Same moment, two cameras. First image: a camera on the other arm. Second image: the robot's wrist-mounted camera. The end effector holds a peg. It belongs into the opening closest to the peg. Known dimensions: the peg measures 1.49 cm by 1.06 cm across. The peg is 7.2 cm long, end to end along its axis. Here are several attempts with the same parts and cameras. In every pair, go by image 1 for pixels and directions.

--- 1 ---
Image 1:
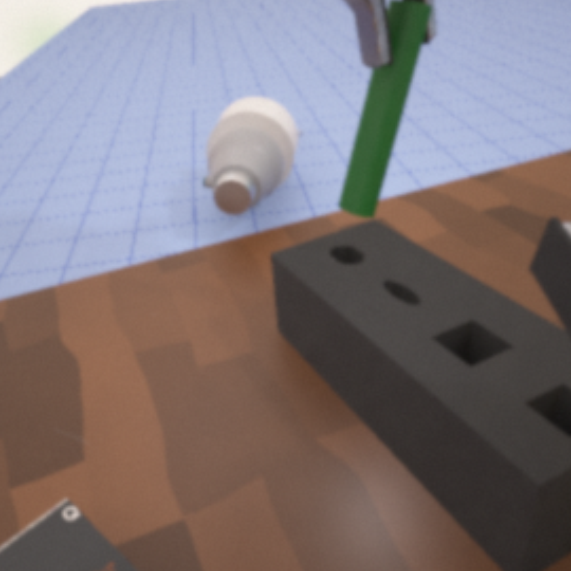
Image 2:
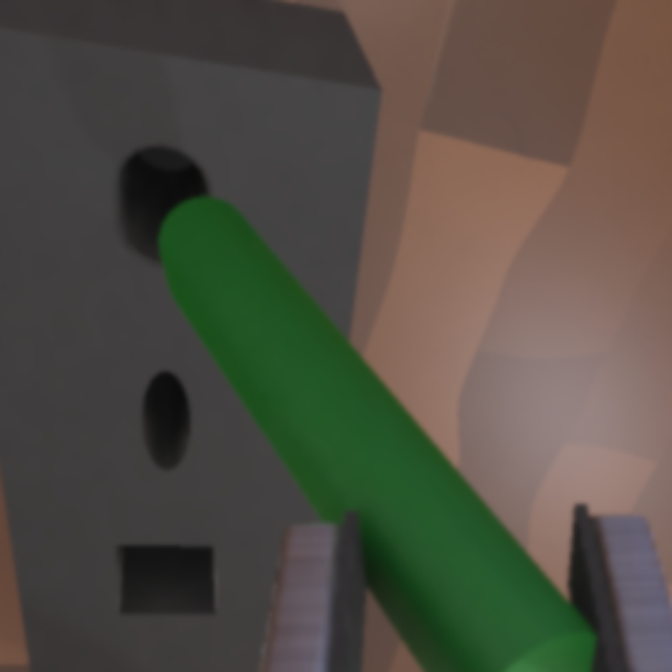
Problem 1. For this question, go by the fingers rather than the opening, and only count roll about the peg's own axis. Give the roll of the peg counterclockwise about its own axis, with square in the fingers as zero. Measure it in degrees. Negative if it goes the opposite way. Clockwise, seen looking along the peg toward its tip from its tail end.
-2
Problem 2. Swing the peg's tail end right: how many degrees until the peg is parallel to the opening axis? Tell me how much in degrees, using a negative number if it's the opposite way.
-15
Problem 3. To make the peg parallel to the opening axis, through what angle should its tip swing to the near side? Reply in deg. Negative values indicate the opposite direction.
-10
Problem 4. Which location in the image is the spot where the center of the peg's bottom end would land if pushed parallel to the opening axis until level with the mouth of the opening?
[356, 248]
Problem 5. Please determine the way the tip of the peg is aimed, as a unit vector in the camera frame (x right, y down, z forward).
[-0.18, 0.91, 0.38]

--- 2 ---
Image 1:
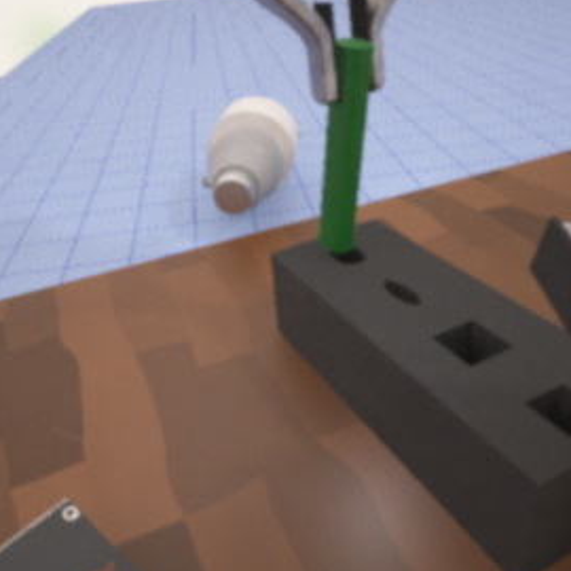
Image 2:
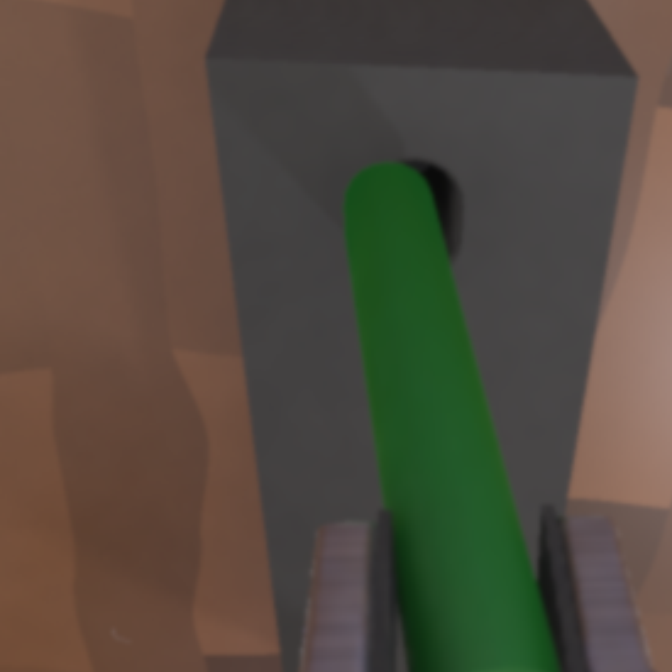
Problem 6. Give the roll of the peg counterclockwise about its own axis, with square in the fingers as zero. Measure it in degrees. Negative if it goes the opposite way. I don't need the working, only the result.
-3
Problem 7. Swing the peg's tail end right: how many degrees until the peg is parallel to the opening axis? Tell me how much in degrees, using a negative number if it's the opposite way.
-6
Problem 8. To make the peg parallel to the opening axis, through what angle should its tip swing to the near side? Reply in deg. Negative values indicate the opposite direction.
2
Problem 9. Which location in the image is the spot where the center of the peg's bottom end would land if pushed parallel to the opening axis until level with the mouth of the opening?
[335, 254]
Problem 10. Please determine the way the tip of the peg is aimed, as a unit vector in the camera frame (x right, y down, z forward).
[0.00, 0.84, 0.54]

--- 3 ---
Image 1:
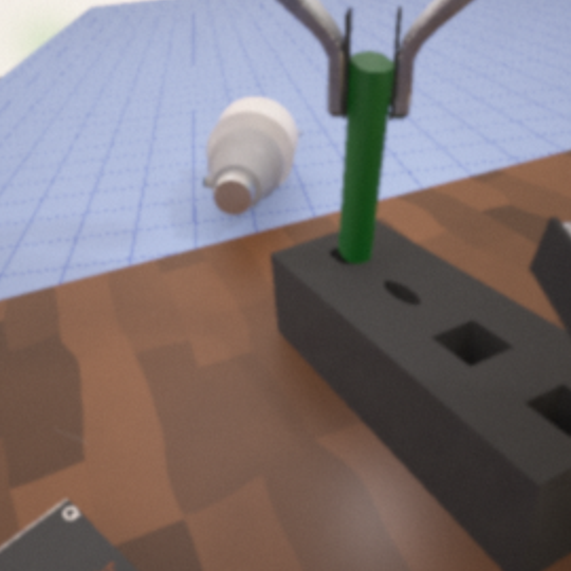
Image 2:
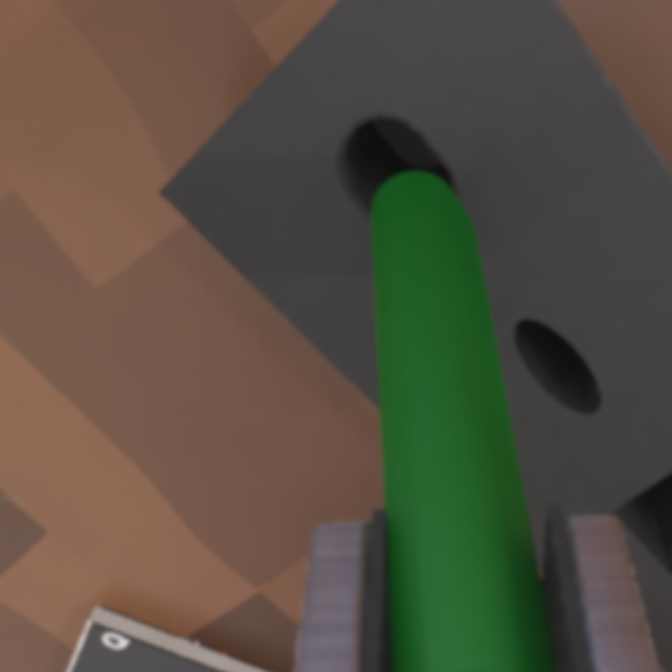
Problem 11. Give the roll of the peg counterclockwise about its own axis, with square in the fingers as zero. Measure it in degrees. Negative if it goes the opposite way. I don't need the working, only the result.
30
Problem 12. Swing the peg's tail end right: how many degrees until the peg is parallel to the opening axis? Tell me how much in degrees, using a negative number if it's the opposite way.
-5
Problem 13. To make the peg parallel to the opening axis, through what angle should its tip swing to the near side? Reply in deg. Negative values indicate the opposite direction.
11
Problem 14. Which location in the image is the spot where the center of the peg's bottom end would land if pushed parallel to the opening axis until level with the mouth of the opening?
[354, 260]
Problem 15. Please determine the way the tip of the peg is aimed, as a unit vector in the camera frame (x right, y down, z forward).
[0.04, 0.74, 0.67]

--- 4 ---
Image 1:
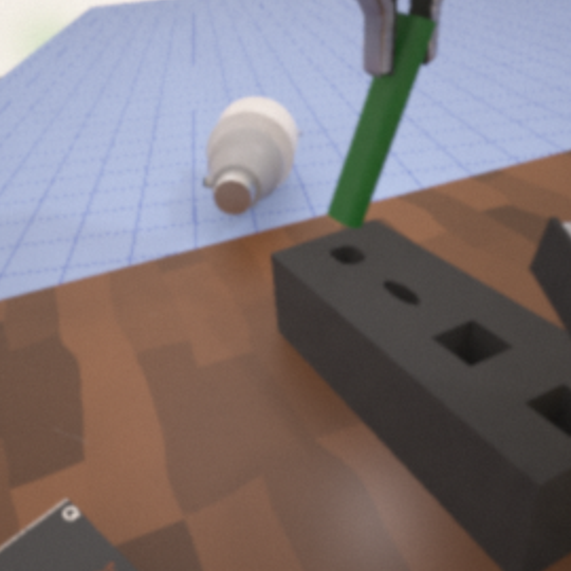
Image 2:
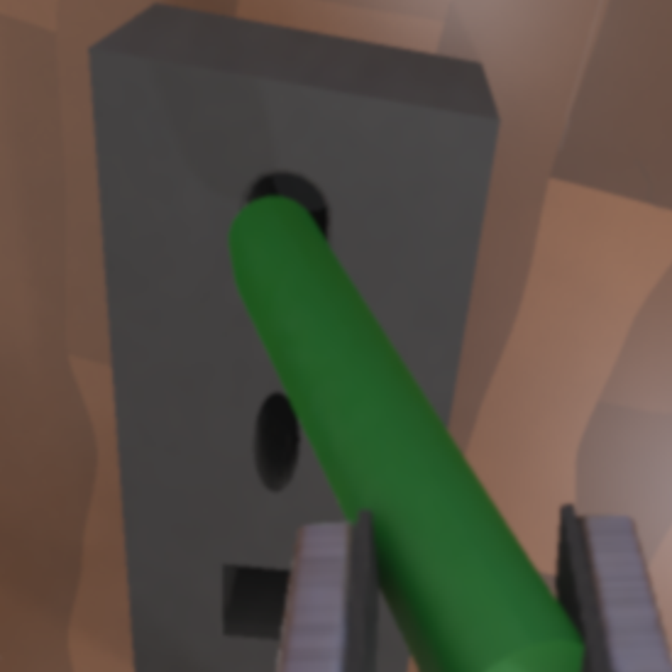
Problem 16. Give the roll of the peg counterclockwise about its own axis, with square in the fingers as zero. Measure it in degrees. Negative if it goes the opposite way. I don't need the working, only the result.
-1
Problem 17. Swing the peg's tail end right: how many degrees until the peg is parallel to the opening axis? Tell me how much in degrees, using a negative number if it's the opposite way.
-20
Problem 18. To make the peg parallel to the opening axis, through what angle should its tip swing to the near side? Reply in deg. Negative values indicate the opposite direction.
-8
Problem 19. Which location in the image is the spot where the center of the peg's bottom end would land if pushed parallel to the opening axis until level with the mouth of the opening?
[345, 252]
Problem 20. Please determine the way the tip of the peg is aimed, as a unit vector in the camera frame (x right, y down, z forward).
[-0.26, 0.87, 0.42]

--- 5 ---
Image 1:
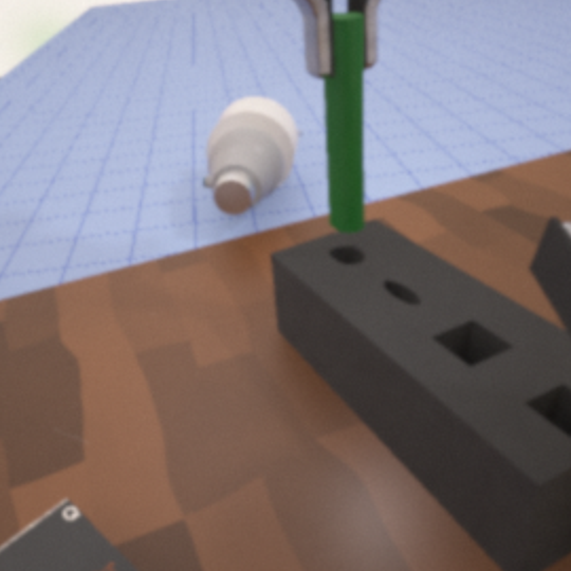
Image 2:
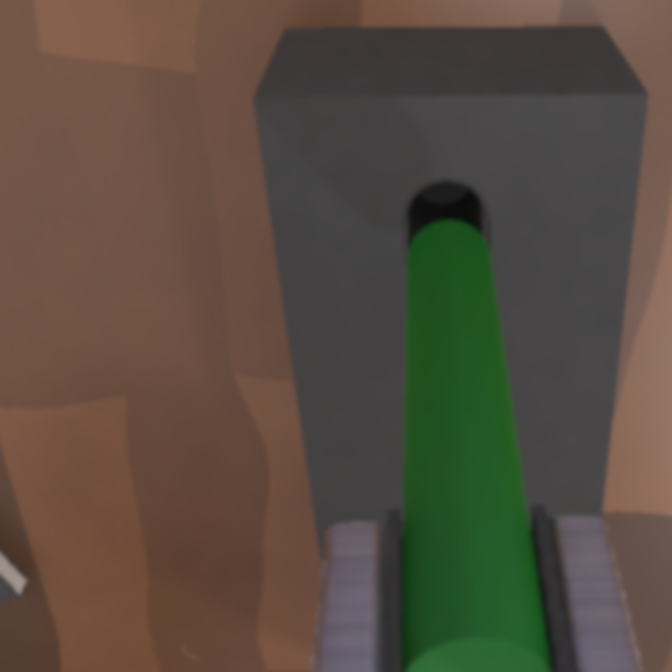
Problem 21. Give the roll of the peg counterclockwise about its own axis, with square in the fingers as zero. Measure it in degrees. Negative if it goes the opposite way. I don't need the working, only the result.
0
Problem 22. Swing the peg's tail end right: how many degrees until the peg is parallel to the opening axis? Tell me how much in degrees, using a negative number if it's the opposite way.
0
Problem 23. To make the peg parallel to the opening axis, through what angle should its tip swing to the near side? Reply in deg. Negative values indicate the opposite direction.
0
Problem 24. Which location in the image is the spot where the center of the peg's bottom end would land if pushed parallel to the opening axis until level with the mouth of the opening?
[347, 254]
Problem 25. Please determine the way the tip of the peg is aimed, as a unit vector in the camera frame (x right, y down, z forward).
[0.10, 0.86, 0.51]
